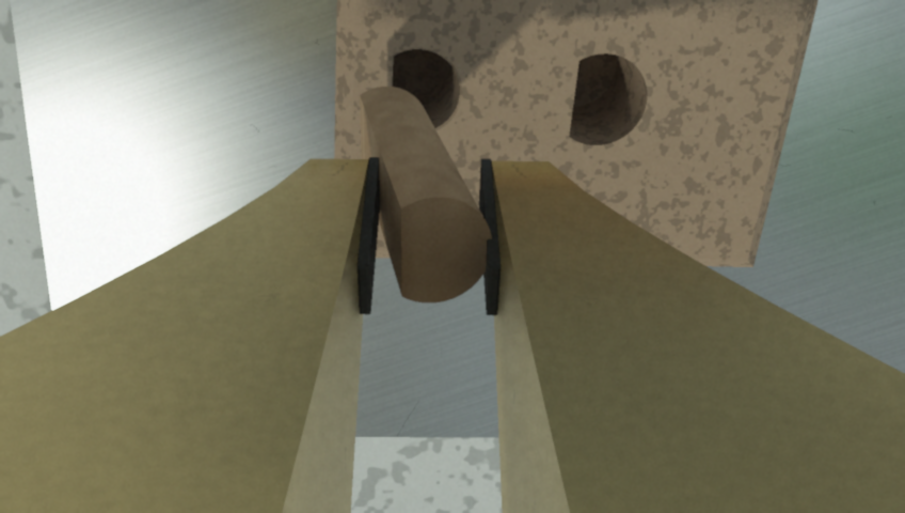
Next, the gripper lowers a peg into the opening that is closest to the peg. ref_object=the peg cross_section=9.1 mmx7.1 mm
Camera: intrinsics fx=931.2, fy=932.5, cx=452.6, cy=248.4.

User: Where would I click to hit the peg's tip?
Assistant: (385, 128)
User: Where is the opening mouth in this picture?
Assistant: (417, 92)
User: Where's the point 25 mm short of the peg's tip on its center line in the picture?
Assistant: (426, 230)
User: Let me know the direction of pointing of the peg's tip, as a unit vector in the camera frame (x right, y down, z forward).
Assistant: [-0.20, -0.44, 0.88]
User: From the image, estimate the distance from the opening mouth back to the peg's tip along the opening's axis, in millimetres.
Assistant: 7.1 mm
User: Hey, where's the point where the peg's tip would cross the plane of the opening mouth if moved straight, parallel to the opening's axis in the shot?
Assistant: (384, 107)
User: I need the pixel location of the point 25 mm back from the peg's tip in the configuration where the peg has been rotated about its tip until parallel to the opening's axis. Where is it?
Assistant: (392, 233)
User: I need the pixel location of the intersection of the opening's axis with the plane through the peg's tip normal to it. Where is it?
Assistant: (420, 112)
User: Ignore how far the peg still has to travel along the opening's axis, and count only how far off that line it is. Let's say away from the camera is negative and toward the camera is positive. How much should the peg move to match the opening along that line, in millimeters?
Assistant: +1.3 mm
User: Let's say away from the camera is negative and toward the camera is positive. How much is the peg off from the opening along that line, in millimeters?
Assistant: -1.3 mm
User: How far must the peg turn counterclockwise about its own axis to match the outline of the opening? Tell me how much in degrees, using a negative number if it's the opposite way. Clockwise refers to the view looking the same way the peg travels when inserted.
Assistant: -3
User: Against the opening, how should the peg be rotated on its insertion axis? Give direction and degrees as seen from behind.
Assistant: Clockwise 3°
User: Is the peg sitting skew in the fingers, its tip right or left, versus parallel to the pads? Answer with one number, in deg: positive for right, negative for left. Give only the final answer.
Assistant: -10
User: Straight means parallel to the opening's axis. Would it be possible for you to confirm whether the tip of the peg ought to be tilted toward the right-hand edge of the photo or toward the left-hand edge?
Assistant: It ought to be tilted toward the right-hand edge.
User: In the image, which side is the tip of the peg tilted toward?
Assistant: Left
